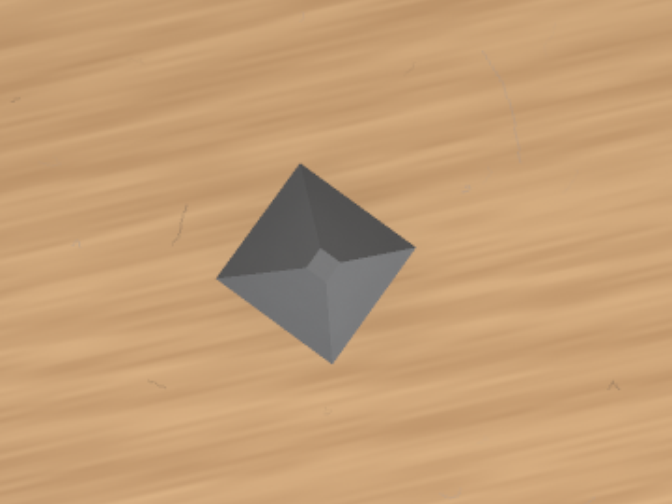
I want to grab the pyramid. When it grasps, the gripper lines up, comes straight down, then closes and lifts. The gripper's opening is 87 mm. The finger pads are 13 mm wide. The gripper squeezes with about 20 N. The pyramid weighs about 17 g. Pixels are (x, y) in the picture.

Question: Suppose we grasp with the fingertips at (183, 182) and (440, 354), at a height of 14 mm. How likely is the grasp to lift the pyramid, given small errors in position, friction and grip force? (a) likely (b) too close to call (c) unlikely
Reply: b
